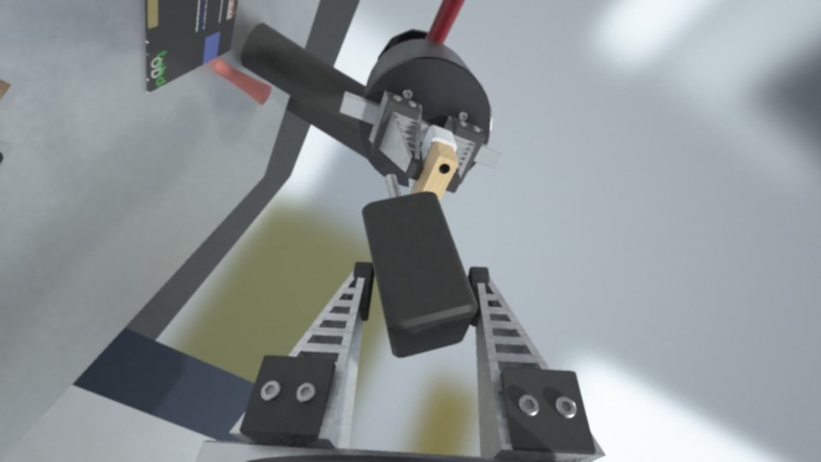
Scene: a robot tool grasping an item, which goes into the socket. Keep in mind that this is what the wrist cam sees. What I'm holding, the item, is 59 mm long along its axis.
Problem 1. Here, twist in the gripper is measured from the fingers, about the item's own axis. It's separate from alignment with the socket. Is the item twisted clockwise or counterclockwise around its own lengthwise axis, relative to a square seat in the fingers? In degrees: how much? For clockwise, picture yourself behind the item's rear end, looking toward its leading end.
0 degrees

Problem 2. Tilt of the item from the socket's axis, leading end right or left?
left

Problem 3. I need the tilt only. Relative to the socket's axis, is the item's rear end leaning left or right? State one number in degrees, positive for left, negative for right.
-11

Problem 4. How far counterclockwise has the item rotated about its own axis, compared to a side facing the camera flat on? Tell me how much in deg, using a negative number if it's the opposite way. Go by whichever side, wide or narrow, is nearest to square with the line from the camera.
-7

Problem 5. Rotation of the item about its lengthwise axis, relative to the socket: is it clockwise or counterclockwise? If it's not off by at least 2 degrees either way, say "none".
counterclockwise

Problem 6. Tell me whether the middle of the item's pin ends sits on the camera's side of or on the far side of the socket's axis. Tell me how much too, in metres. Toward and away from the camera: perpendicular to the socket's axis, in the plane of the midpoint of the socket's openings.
0.0056 m to the camera's side

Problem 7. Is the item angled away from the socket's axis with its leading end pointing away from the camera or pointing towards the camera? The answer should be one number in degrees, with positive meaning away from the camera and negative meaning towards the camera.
-22

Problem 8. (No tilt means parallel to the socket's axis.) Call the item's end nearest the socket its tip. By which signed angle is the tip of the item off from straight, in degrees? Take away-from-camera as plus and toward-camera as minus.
-22°

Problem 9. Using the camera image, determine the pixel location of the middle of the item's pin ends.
(391, 192)

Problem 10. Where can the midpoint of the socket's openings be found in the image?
(435, 187)

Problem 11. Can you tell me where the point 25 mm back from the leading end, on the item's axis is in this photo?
(406, 246)

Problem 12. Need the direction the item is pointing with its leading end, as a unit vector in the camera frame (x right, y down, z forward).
[-0.24, -0.82, 0.52]

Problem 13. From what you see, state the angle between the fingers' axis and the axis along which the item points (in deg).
19

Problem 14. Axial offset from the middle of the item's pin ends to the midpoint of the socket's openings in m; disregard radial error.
0.0110 m

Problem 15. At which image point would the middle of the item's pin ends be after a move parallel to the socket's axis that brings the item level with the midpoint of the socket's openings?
(391, 179)

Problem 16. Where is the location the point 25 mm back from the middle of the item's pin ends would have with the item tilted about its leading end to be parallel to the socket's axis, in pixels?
(390, 230)
